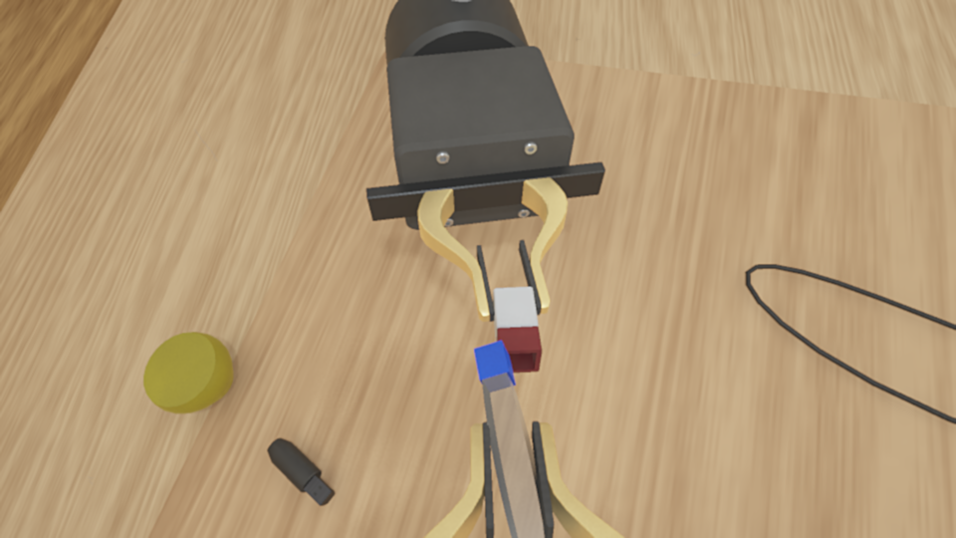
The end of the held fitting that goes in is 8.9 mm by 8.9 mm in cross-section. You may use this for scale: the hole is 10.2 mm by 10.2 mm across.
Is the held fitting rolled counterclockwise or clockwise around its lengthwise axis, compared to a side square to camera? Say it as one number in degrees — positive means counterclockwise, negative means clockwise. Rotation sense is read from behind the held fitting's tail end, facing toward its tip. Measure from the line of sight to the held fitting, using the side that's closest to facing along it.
8.7
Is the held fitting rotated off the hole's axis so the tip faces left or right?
left
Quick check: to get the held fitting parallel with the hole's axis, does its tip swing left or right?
right
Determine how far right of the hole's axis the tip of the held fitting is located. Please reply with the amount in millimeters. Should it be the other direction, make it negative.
-8.5
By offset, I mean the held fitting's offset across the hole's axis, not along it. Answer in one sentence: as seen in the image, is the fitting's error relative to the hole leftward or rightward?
Its error is leftward.
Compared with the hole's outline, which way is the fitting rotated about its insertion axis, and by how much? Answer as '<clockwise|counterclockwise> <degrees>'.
counterclockwise 16.0
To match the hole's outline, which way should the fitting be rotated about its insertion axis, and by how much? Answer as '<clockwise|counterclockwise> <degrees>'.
clockwise 16.0
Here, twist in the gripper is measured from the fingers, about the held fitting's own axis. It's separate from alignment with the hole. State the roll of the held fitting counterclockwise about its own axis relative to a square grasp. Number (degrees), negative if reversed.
16.0
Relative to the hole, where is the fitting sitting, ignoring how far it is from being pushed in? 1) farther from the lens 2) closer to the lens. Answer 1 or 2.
2
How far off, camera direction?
9.0 mm too close to the camera.
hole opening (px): (519, 362)
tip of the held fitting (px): (491, 351)
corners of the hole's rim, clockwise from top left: (504, 354), (536, 352), (534, 369), (503, 370)
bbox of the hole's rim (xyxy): [503, 352, 536, 370]
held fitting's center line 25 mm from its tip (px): (507, 427)
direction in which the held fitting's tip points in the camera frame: [-0.16, -0.73, 0.66]
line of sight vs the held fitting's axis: 58.0°
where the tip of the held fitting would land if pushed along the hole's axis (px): (491, 349)
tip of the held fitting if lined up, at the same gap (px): (520, 364)
